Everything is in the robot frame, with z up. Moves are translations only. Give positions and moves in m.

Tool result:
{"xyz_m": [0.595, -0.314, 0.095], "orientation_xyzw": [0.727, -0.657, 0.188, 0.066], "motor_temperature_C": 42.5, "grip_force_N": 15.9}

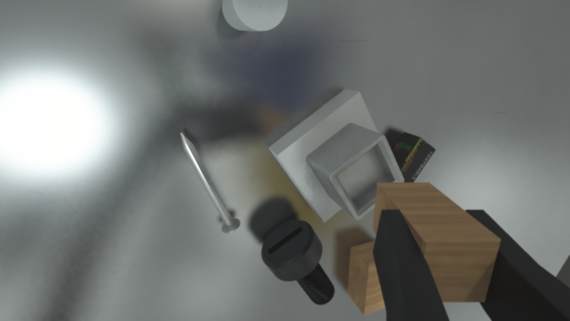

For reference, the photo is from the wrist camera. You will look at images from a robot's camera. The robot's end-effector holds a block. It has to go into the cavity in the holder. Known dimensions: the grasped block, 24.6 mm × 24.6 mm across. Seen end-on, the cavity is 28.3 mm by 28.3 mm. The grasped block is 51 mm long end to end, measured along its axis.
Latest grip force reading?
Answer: 15.9 N
